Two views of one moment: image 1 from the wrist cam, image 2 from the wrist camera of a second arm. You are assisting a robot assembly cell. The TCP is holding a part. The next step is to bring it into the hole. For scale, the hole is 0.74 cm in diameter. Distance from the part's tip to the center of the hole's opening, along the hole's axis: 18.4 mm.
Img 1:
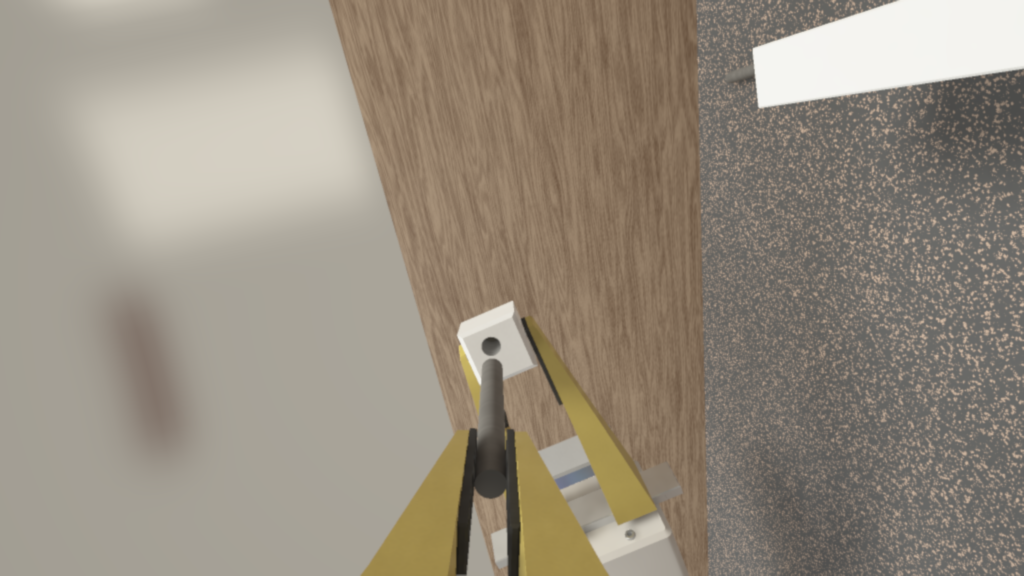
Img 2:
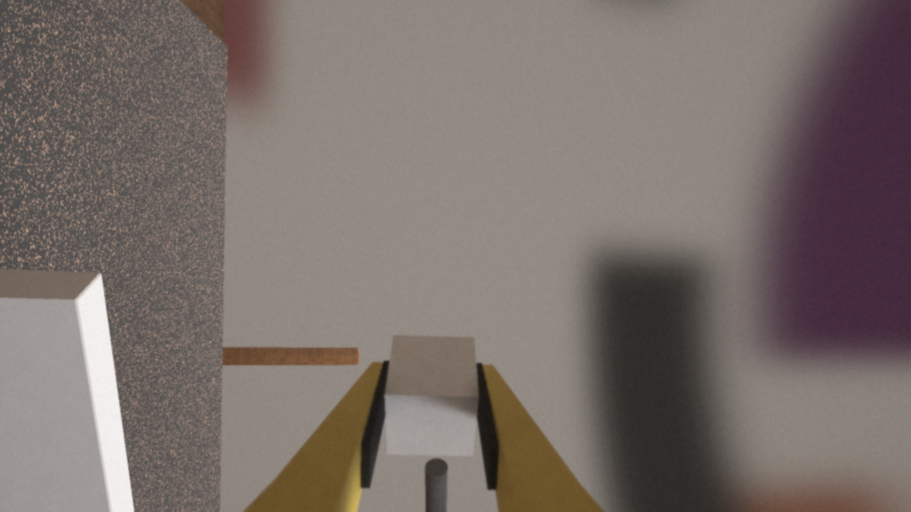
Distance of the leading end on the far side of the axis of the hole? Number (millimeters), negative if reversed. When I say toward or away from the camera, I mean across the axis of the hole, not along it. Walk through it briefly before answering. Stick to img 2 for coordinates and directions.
Img 2: leading end at (436, 467), hole at (436, 418)
Img 1: leading end at (492, 368), hole at (491, 346)
Let g be the gap along the axis, d the offset away from img 2's camera, and s the offset to the right in img 2
s ≈ 0.6 mm
In img 2 it looks 14.4 mm out along the axis: 0.66 g - 0.75 d = 14.4
In img 1 it looks 7.3 mm out along the axis: 0.25 g - 0.86 d + 0.45 s = 7.3
Solving: g = 18.7 mm, d = -2.7 mm
So: -2.7
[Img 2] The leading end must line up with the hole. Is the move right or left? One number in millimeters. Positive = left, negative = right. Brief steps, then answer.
Leading end at (436, 467), hole at (436, 418)
Gap along the axis ≈ 18.4 mm
Pushed straight in, it lands at (438, 426)
Its miss has a component of 2.2 px right
Scale that way ≈ 3.44 px/mm
Offset = 2.2 / 3.44 = 0.6 mm
So: 0.6
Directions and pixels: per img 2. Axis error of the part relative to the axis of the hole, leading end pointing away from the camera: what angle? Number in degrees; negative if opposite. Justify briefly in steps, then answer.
Leading end at (436, 467)
10 mm back along its center line: (436, 489)
If it were straight, that would be at (435, 487)
The difference has a component of 2.1 px towards the camera
At about 2.86 px/mm, that's 2.1 / 2.86 = 0.7 mm
Its back end leans asin(0.7 / 10) = 4° that way, so its leading end points away from the camera
So: 4
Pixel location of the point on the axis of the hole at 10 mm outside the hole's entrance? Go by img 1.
(490, 353)
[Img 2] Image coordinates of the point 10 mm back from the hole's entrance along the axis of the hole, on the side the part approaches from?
(435, 441)
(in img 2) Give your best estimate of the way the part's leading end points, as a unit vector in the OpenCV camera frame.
[0.02, -0.89, -0.45]
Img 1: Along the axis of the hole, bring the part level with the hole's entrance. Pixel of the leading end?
(492, 354)
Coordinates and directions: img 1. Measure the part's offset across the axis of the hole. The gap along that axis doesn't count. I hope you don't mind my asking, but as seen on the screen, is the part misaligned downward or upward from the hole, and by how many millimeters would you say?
Downward, 2.9 mm
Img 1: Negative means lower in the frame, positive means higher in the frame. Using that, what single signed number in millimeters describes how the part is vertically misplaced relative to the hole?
-2.9 mm
